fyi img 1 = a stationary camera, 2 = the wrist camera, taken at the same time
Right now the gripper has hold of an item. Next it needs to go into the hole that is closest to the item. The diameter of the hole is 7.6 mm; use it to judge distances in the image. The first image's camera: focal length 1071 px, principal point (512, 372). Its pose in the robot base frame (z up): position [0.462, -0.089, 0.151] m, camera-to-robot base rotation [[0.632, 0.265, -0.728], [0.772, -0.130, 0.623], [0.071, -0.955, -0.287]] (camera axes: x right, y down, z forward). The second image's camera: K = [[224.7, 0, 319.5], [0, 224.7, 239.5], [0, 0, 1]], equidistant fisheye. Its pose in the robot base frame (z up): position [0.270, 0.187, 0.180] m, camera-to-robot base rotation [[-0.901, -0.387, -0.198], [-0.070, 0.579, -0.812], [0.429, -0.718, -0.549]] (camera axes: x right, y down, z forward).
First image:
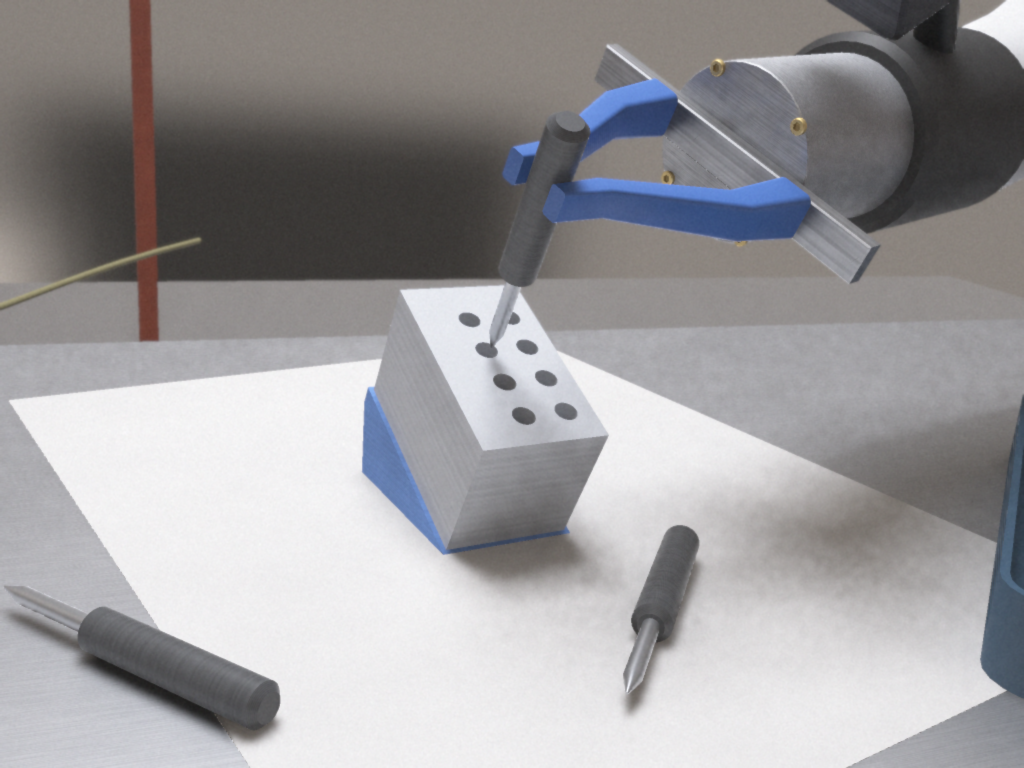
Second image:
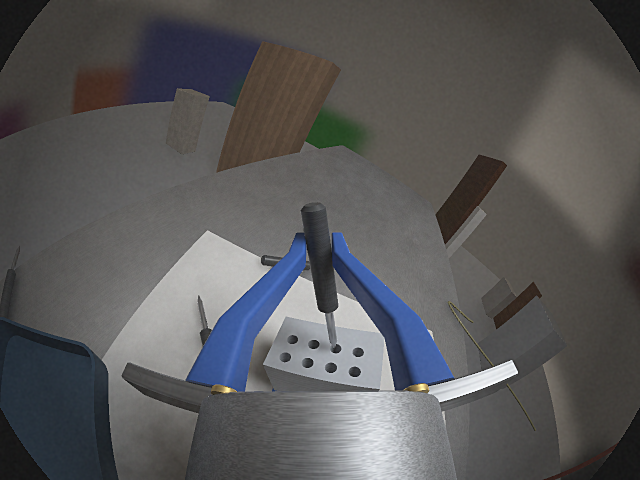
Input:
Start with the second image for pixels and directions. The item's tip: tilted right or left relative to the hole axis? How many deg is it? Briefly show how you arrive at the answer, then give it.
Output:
Tip at (334, 348)
50 mm back along its center line: (324, 285)
If it were straight, that would be at (338, 293)
The difference has a component of 15.1 px left
At about 1.99 px/mm, that's 15.1 / 1.99 = 7.6 mm
Its tail end leans asin(7.6 / 50) = 9° that way, so its tip points right
Answer: right, 9 degrees

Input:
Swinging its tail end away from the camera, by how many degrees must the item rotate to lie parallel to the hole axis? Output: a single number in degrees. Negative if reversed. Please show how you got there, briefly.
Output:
If it were straight, the item would be seen about 32° from end-on
It's seen about 41° from end-on
Its tail end leans 41 - 32 = 9° farther from the camera, so its tip points closer to the camera
Answer: -9

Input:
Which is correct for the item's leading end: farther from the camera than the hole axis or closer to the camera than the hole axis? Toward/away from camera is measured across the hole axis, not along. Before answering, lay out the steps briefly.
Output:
The second image: tip at (334, 348), hole at (335, 348)
The first image: tip at (491, 346), hole at (486, 350)
Let g be the gap along the axis, d the offset away from the second image's camera, and s the offset to the right in the second image
s ≈ -0.8 mm
In the second image it looks 0.3 mm out along the axis: 0.53 g + 0.85 d = 0.3
In the first image it looks 1.5 mm out along the axis: 0.79 g - 0.42 d + 0.46 s = 1.5
Solving: g = 1.9 mm, d = -0.8 mm
Answer: closer
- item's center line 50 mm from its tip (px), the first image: (529, 238)
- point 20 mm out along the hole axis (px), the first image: (503, 301)
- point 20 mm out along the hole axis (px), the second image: (337, 331)
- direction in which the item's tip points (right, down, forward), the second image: [0.14, 0.92, 0.36]
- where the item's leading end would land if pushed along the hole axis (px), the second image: (334, 349)
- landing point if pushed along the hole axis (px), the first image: (490, 351)

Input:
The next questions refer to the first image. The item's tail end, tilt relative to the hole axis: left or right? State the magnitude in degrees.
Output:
0 degrees
